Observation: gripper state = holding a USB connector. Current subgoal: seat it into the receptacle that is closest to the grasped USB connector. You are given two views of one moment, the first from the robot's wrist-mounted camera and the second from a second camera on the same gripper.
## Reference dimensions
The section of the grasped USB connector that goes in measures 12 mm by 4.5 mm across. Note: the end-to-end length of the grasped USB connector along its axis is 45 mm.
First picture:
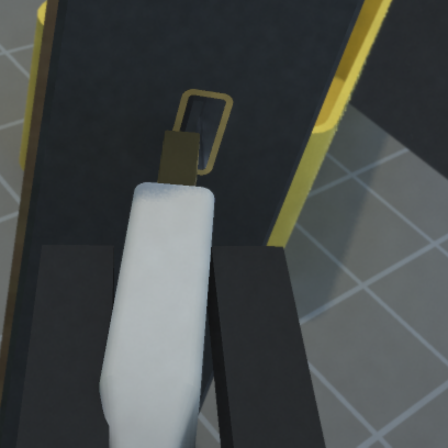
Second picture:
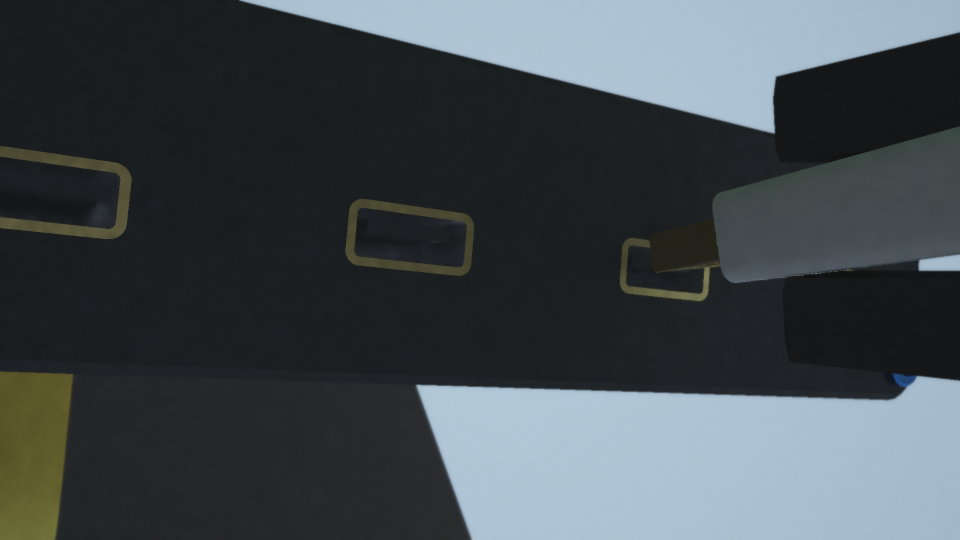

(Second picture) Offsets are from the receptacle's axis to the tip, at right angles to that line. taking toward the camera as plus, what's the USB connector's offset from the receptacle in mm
+1.3 mm

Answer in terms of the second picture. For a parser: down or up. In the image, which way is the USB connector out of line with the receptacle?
up

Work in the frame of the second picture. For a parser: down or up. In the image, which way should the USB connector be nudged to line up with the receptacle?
down

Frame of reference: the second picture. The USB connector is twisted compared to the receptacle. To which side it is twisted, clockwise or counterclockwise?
Counterclockwise

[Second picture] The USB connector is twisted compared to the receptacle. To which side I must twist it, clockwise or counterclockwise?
Clockwise

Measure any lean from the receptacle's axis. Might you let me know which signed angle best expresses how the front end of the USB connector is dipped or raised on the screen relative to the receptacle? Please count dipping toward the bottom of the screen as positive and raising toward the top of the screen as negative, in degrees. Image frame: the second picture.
+6°
